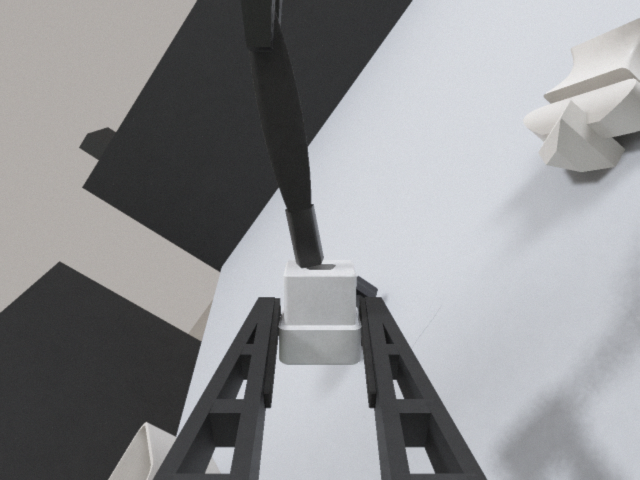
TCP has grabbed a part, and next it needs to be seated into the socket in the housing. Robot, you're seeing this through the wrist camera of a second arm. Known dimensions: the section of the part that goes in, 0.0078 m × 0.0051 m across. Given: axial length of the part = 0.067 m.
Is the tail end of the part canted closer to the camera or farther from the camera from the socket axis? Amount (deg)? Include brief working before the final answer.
If it were straight, the part would be seen about 75° from end-on
It's seen about 71° from end-on
Its tail end leans 75 - 71 = 4° closer to the camera, so its tip points farther from the camera
Answer: closer, 4°
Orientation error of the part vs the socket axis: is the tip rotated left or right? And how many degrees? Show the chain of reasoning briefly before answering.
Tip at [310, 263]
50 mm back along its center line: [272, 69]
If it were straight, that would be at [309, 67]
The difference has a component of 37.0 px left
At about 4.11 px/mm, that's 37.0 / 4.11 = 9.0 mm
Its tail end leans asin(9.0 / 50) = 10° that way, so its tip points right
Answer: right, 10°
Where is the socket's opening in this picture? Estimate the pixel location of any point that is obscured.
[319, 267]
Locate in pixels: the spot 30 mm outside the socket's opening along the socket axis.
[319, 153]
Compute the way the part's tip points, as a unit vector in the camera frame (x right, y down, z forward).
[0.18, 0.94, 0.29]
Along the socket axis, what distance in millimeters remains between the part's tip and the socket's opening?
0.8 mm
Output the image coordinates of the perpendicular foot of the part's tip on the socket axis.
[319, 264]
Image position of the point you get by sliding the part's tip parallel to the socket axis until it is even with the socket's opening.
[310, 266]
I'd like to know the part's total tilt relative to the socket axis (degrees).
11°
